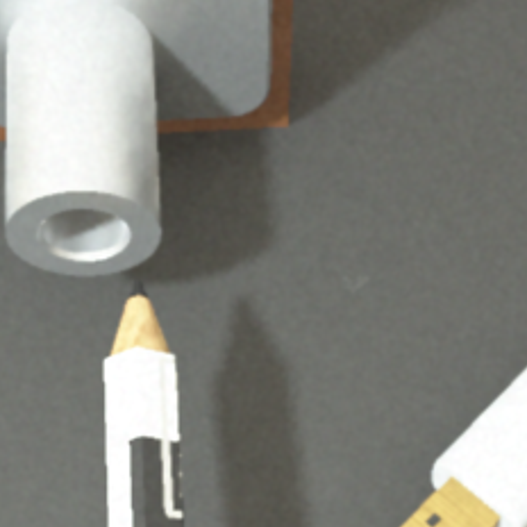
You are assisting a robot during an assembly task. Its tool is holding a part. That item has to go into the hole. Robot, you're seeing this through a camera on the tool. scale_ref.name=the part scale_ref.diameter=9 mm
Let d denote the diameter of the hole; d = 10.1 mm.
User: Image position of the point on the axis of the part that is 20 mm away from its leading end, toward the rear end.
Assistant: (143, 430)

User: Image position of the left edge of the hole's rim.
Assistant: (41, 235)

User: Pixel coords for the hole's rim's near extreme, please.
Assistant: (82, 211)

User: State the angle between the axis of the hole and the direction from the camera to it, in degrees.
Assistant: 57

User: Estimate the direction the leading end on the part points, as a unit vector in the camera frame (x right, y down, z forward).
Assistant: [-0.08, -0.90, 0.43]

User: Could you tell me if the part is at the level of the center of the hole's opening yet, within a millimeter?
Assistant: no

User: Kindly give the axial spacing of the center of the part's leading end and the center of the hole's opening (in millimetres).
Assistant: 6.4

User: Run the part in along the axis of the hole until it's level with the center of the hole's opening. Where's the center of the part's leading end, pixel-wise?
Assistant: (136, 237)

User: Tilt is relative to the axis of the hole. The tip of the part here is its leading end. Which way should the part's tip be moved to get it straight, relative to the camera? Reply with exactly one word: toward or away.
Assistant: toward

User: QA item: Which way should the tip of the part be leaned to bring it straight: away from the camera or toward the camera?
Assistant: The tip should be leaned 2° toward the camera.

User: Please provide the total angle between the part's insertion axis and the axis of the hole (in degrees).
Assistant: 2
